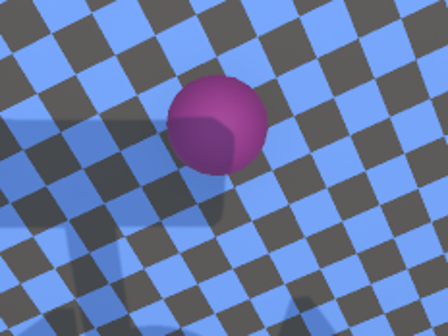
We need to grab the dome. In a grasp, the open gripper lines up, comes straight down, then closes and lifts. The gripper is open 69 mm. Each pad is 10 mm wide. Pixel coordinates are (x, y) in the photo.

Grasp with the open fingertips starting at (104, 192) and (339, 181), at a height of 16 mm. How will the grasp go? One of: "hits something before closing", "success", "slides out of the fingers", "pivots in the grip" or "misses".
misses
